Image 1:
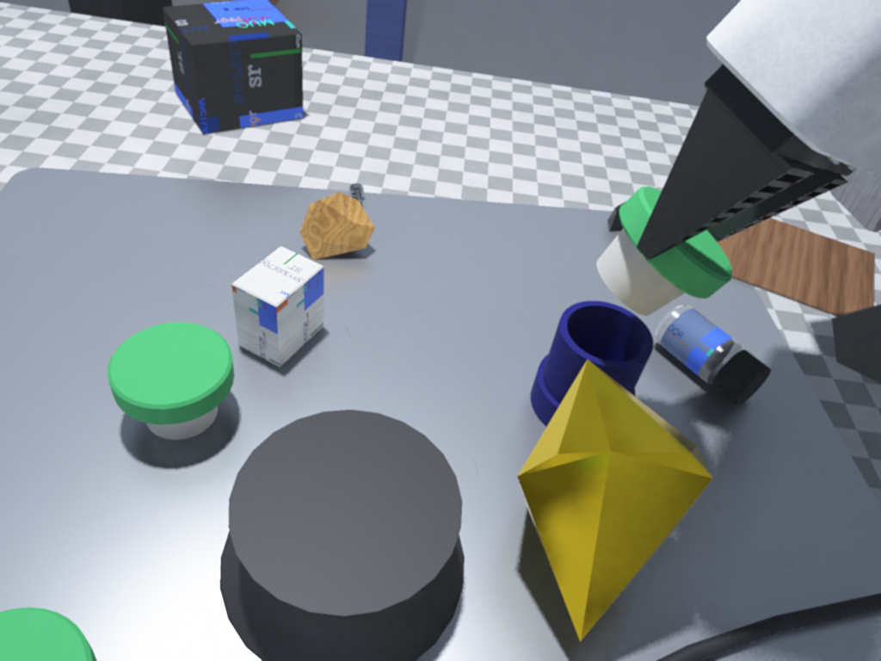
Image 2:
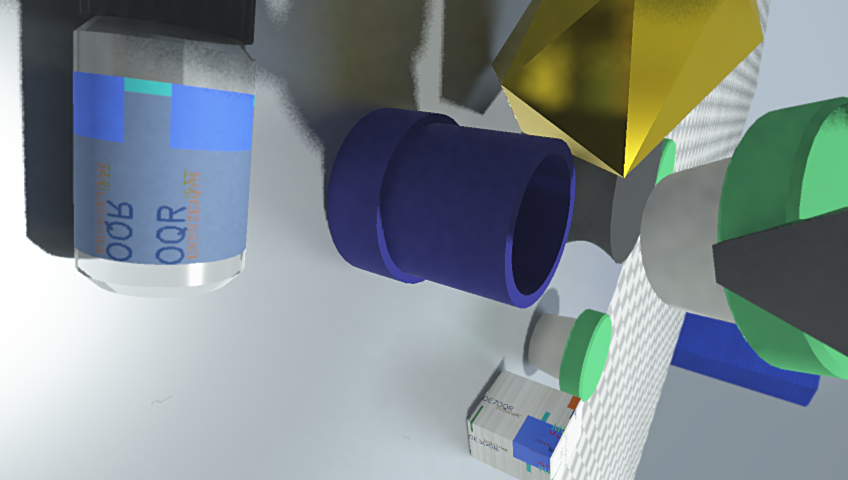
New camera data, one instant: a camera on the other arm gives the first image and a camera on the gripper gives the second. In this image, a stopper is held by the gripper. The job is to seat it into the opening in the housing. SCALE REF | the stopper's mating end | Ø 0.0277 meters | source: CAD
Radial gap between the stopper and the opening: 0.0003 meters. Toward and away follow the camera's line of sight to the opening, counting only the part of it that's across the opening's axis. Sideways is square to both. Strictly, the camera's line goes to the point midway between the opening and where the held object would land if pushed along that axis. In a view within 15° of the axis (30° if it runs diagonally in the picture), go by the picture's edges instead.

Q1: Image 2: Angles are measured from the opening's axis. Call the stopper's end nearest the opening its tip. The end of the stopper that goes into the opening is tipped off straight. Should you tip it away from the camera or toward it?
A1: toward
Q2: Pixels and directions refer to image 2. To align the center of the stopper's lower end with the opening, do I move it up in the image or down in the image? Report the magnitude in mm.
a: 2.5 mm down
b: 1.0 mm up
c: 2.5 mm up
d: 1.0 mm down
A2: a
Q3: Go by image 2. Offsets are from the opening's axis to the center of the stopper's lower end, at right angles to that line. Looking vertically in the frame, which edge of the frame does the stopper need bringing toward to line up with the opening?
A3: The bottom edge
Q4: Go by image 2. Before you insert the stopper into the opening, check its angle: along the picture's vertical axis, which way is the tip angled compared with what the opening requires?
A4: Down
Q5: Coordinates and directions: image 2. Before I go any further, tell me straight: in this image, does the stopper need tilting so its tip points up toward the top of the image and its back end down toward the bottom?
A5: Yes
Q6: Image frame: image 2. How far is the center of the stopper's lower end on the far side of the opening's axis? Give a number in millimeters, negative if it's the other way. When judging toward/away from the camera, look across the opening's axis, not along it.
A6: 3.3
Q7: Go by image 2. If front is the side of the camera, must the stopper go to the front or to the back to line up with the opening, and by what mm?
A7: To the front, 3.3 mm.
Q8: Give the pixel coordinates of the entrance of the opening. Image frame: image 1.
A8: (606, 332)
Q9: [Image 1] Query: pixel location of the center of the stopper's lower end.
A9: (624, 286)
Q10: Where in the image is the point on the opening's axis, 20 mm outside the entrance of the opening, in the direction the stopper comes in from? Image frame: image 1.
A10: (623, 289)
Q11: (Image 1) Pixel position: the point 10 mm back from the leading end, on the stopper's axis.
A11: (647, 265)
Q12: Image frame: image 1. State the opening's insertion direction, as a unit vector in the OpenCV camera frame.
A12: [-0.12, 0.72, 0.69]
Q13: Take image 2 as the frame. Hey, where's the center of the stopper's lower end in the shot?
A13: (683, 240)
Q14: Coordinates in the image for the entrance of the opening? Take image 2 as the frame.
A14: (543, 225)
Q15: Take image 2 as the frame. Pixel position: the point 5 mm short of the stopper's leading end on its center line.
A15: (711, 240)
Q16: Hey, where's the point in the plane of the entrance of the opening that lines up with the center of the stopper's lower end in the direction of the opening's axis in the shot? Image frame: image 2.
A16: (552, 214)
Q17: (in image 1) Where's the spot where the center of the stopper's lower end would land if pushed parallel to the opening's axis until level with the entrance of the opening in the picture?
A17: (603, 339)
